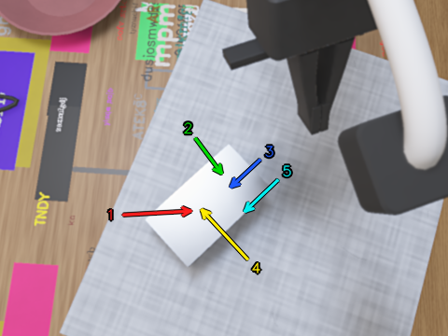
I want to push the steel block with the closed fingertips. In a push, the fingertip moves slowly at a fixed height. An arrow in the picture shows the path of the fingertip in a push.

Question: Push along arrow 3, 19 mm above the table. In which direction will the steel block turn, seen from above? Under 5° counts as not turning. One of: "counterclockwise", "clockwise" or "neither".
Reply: neither
